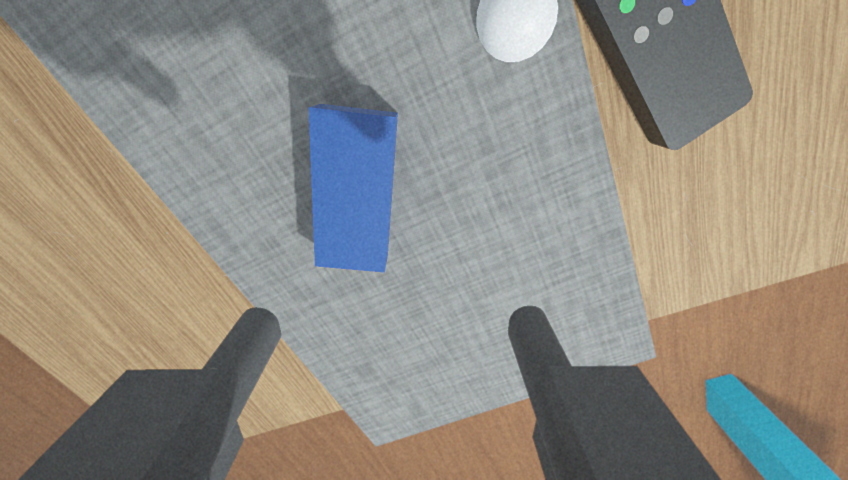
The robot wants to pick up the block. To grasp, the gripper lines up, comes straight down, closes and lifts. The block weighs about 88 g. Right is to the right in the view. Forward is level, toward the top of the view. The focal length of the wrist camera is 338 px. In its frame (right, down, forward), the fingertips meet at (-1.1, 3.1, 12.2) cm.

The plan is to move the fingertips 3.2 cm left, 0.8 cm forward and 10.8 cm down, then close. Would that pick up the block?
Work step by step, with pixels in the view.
Open fingertips: (290, 201) and (420, 201)
Their height above the table: 0.6 cm
Way in: clear.
The fingers overlap it by 1.7 cm from their tips.
Width at the pads: 4.4 cm
Once gripped, the pads press on it about 5° from head-on.
Weight: about 88 g
Center of mass: (354, 193), 0.7 cm horizontally from the middle of where it's gripped
The pads can hold that.
Answer: Yes.

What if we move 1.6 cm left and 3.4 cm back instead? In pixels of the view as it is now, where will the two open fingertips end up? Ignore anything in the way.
(256, 393) and (459, 392)

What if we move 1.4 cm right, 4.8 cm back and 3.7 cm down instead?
(350, 351) and (508, 350)

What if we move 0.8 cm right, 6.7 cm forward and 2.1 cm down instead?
(291, 122) and (541, 121)

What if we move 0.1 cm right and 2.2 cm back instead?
(293, 370) and (504, 368)
